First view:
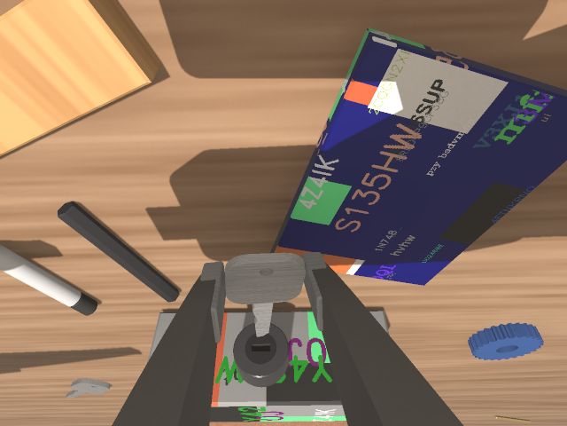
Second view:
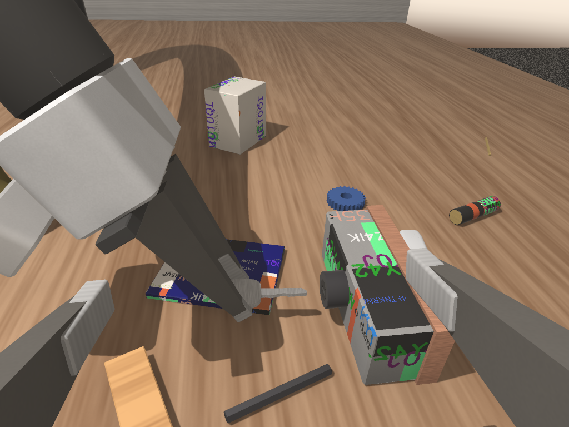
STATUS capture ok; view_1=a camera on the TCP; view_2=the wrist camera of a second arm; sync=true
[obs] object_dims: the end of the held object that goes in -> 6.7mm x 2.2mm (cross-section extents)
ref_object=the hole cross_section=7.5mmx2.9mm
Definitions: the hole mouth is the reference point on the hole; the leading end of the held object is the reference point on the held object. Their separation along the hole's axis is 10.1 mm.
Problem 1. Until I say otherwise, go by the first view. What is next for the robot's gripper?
Tilt the held object's rear end 6 degrees left, pivoting on its tip. Twist it 6 degrees clockwise, as seen from its rear end. Shift the held object 2 mm to the near side. Then slide it straight in.
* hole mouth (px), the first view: (260, 347)
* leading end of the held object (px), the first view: (259, 333)
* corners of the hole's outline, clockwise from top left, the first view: (251, 344), (270, 344), (270, 351), (251, 351)
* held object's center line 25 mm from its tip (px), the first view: (262, 302)
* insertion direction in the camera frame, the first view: [0.01, 0.67, 0.74]
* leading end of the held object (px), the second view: (306, 293)
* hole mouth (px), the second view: (323, 289)
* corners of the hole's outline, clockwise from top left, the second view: (322, 283), (324, 292), (324, 296), (321, 287)
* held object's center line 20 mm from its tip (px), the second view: (273, 293)
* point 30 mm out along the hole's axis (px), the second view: (273, 293)
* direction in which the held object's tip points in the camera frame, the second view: [1.00, 0.00, 0.04]
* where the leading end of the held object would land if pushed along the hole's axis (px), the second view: (323, 291)
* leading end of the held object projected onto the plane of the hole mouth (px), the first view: (260, 344)
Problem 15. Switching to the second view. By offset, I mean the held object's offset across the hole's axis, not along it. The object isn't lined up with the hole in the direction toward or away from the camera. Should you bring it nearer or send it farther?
Nearer
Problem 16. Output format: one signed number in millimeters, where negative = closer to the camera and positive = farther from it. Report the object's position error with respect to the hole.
1
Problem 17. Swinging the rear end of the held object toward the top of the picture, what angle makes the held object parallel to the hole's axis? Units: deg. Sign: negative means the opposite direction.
-4
